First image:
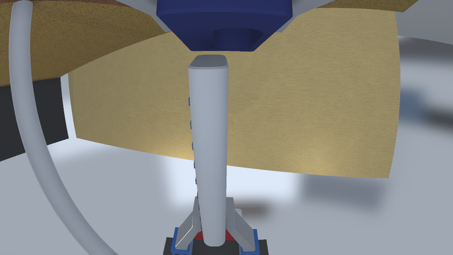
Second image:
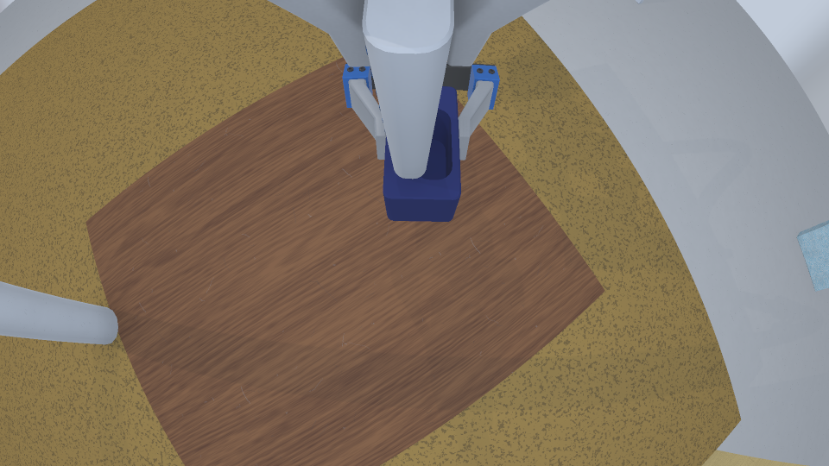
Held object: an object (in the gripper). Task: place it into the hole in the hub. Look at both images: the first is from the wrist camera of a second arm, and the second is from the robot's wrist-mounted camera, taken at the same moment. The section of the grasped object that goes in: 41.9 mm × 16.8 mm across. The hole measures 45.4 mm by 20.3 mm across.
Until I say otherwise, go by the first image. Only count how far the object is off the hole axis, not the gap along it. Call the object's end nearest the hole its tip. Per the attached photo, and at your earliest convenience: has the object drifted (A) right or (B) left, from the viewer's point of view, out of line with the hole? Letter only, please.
B
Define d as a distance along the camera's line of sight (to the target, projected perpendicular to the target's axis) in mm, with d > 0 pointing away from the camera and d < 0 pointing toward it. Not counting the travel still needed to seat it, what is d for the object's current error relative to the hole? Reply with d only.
3.7
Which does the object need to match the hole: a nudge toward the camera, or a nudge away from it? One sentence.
It needs a nudge toward the camera.
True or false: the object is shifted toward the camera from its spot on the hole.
False
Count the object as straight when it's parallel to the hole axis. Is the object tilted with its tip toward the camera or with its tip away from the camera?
It's tilted 15° with its tip toward the camera.
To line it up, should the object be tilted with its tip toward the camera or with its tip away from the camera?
Tilt it 15° with its tip away from the camera.
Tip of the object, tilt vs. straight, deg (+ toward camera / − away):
15°
